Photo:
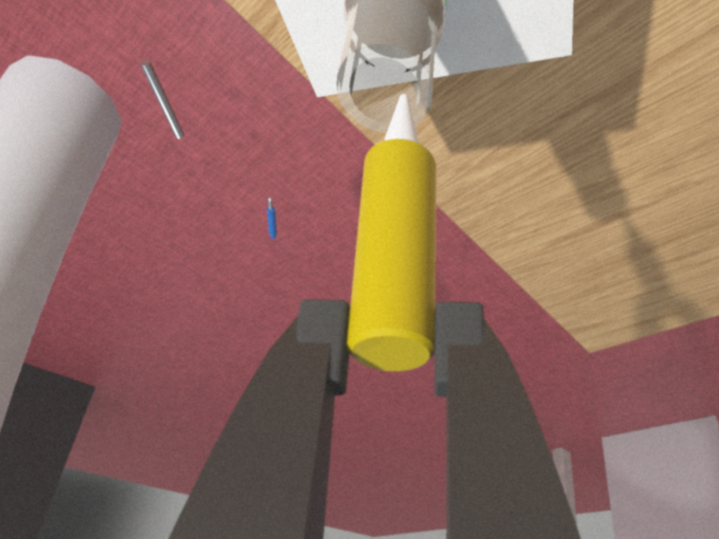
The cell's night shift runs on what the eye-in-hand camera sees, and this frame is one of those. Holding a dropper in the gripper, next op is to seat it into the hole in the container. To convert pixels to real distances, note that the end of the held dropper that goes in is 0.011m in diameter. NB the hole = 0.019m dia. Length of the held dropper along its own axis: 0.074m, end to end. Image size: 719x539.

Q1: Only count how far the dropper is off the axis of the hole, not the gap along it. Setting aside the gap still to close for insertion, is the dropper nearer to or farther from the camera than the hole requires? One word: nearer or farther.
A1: nearer
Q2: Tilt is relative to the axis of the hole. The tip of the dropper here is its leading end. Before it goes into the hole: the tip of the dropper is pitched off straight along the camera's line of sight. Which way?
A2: Toward the lens
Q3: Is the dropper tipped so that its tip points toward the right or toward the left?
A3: Its tip points toward the left.
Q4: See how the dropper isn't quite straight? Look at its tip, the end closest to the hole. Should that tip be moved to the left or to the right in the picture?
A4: Right
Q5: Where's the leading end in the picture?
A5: (404, 98)
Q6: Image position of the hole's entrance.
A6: (384, 91)
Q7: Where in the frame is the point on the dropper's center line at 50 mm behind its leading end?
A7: (396, 254)
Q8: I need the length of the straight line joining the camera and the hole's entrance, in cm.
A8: 15.8 cm
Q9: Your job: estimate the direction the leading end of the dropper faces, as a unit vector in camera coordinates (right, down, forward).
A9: [0.00, -0.89, 0.45]
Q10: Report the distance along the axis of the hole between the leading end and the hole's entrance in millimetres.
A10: 7.6 mm
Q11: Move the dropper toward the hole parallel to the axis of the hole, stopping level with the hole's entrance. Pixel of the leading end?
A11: (406, 80)
